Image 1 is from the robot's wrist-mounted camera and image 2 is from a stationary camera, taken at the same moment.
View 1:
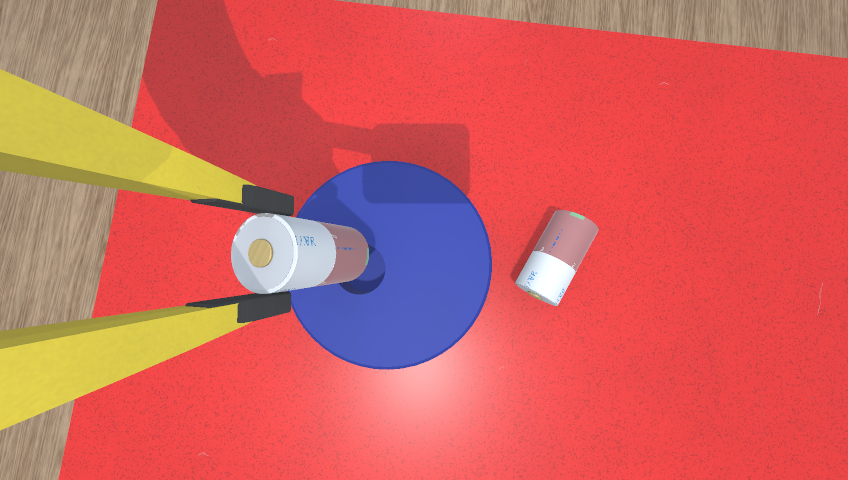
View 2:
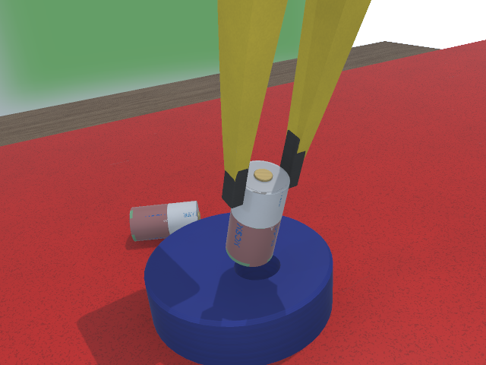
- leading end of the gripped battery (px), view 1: (344, 254)
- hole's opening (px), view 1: (359, 268)
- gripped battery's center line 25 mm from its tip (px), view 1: (311, 253)
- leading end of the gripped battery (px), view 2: (249, 248)
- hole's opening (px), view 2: (257, 265)
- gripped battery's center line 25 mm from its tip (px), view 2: (255, 215)
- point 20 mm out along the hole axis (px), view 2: (254, 235)
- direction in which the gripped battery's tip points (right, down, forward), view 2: [-0.12, 0.77, 0.62]
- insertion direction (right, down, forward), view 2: [0.08, 0.89, 0.44]
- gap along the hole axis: 16.7 mm
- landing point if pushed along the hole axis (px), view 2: (251, 273)
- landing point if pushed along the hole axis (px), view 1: (352, 255)
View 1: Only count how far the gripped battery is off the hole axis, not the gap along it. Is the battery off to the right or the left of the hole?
It's off to the left.
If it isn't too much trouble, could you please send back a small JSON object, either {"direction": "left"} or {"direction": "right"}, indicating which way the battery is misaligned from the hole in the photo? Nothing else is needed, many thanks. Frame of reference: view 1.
{"direction": "left"}
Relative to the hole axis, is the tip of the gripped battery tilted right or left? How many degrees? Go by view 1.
16.7° right
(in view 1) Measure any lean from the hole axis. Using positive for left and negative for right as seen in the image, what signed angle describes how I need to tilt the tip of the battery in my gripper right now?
16.7°
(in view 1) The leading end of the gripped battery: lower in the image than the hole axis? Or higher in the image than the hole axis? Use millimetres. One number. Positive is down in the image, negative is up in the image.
-7.0
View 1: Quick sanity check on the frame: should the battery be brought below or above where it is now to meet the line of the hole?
Below
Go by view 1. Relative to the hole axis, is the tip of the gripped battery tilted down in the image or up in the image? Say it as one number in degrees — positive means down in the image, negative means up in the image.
-2.2
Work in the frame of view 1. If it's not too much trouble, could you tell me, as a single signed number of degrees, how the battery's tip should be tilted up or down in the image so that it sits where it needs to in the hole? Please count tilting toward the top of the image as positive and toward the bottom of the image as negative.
-2.2°
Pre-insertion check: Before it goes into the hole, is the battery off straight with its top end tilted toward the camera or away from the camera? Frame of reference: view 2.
Its top end is tilted 12.9° toward the camera.
